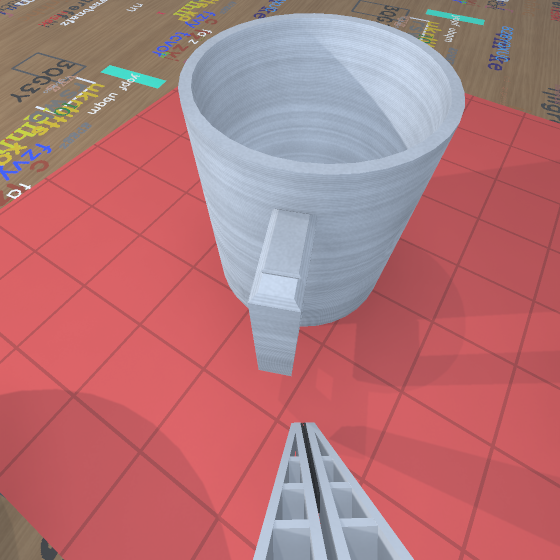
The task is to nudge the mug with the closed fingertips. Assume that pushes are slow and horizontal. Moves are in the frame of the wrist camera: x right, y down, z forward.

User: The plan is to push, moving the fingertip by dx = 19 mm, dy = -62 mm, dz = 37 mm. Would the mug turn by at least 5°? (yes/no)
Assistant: yes
